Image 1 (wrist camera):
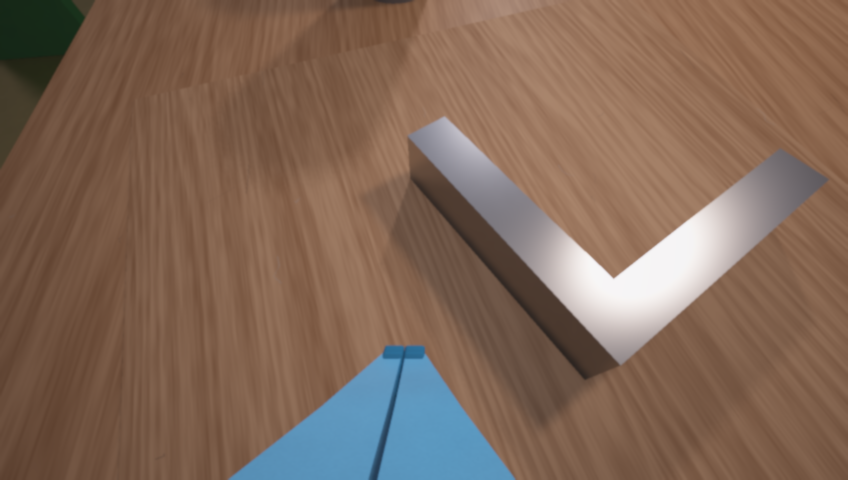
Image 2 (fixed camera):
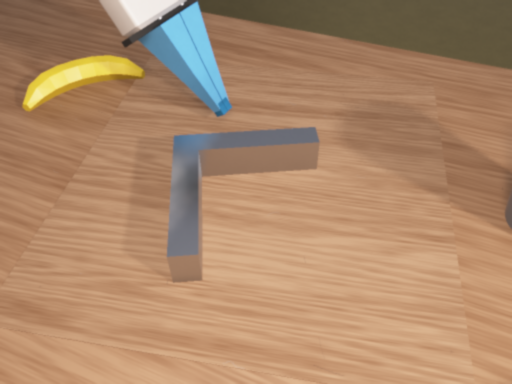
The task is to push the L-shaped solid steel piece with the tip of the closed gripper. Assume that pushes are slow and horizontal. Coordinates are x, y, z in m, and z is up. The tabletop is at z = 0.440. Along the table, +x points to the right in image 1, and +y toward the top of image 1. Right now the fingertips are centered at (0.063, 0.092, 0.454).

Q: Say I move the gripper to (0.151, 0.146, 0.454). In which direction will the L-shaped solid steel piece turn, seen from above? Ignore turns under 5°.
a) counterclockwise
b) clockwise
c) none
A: c

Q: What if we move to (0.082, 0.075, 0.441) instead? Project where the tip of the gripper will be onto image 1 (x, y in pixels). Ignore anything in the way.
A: (450, 409)
